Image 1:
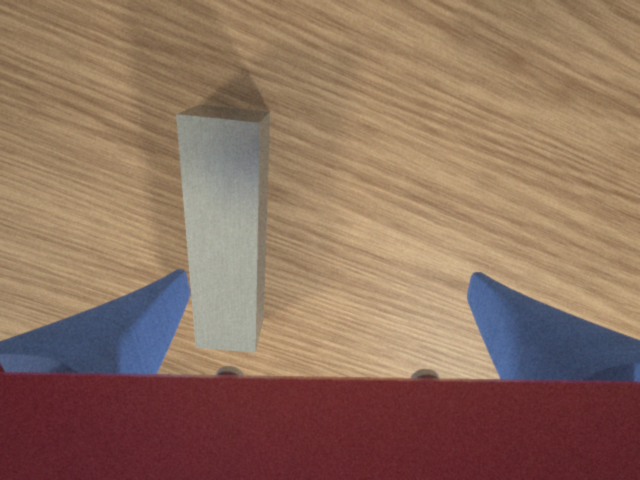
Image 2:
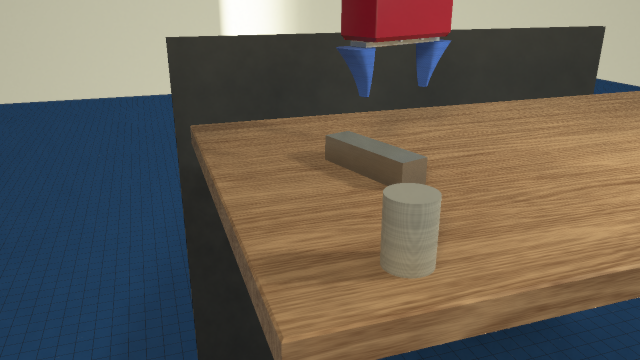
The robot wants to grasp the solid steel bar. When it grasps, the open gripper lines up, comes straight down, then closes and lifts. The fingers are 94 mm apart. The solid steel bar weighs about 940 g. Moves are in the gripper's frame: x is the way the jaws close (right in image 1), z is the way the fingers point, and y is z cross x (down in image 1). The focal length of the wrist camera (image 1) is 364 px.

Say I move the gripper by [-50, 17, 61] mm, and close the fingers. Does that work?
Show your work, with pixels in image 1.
Open fingertips: [136, 240] and [320, 242]
Their height above the table: 17 mm
Way in: clear.
The fingers overlap it by 12 mm from their tips.
Width at the pads: 34 mm
Once gripped, the pads press on it about 5° from head-on.
Weight: about 940 g
Center of mass: [229, 239], 1 mm horizontally from the middle of where it's gripped
The pads can hold that.
Answer: Yes
